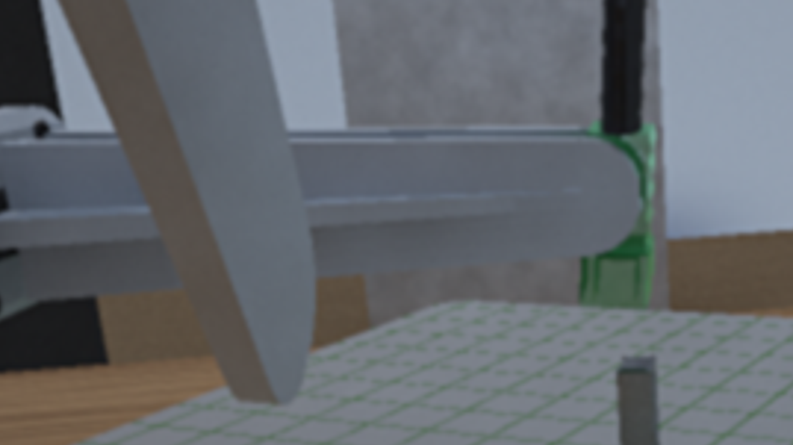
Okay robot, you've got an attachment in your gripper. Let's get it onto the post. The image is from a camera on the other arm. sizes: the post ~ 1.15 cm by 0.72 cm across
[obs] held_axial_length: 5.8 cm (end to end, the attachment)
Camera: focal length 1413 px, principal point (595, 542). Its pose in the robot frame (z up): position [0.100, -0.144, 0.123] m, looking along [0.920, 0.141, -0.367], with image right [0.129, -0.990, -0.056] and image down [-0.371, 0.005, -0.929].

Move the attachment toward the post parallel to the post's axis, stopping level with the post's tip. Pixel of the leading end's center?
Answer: (620, 370)

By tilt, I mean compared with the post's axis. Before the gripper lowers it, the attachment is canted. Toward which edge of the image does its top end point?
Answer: Right

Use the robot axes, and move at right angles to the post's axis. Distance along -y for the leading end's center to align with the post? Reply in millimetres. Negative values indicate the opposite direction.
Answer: 3

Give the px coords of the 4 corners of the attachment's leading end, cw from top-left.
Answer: (587, 284), (651, 287), (646, 311), (579, 308)

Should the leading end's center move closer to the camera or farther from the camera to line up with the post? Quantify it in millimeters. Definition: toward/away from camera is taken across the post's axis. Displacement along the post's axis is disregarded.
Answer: Can't tell exactly from this view: probably between 1 mm closer and 10 mm farther. I'd look again from closer, or from another side.

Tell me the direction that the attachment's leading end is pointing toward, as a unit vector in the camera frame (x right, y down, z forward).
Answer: [-0.02, 0.90, 0.43]

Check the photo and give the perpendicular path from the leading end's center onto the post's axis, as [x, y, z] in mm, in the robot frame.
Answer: [6.7, -2.6, 0.0]

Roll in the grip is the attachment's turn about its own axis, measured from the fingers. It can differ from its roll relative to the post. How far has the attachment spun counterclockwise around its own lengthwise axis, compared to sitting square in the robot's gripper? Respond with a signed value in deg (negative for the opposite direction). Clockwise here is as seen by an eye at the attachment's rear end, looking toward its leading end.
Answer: 0.2

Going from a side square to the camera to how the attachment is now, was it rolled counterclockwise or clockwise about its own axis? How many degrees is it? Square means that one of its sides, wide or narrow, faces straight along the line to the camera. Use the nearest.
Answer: 4.2 deg clockwise

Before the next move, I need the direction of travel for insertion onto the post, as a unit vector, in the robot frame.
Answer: [0.00, 0.00, -1.00]

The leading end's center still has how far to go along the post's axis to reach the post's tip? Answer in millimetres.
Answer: 15 mm

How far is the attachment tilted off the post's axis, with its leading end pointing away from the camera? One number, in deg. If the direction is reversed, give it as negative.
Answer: 4.2

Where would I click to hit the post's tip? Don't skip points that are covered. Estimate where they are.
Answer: (636, 362)

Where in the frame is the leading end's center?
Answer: (616, 297)

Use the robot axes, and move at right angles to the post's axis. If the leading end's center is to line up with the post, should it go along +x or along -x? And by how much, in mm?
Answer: Unclear from this view: probably between 2 mm +x and 12 mm +x. I'd look again from closer, or from another side.

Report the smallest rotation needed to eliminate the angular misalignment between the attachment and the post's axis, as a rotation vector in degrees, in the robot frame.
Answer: [-5, 4, 0]

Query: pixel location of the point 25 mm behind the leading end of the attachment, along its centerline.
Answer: (619, 170)
